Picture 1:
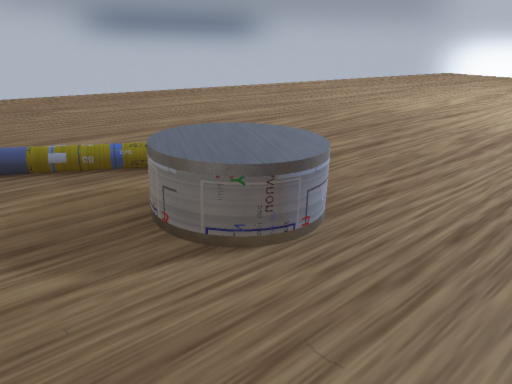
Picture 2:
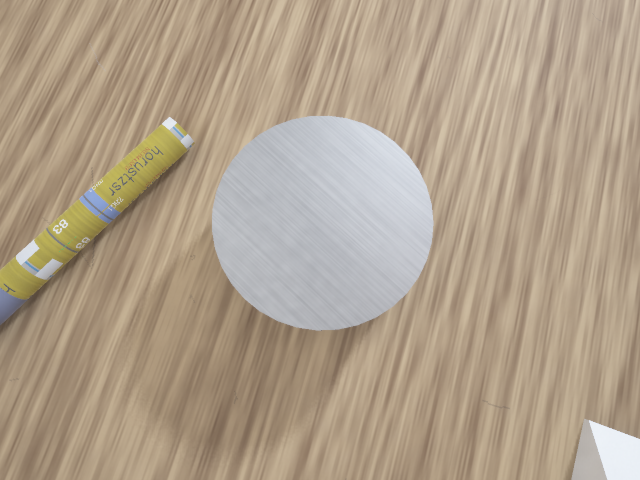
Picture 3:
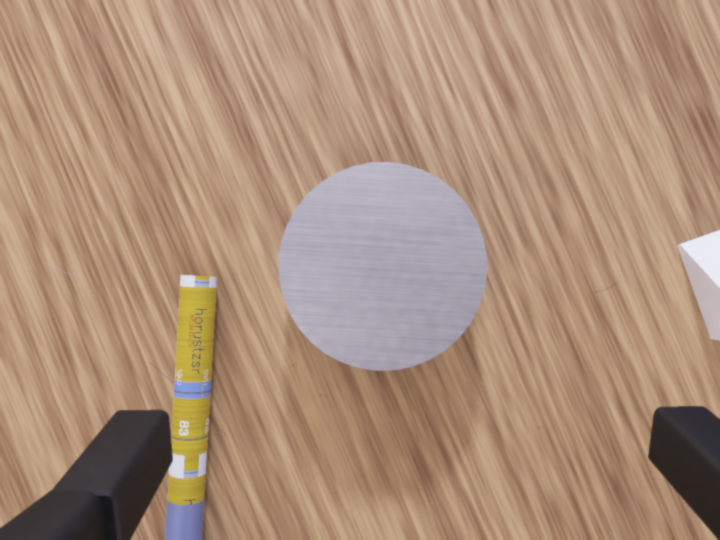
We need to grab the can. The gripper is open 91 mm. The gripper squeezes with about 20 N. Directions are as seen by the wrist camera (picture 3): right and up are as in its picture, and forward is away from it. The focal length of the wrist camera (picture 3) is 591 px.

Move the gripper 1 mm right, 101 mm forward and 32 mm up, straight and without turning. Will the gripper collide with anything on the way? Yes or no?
No
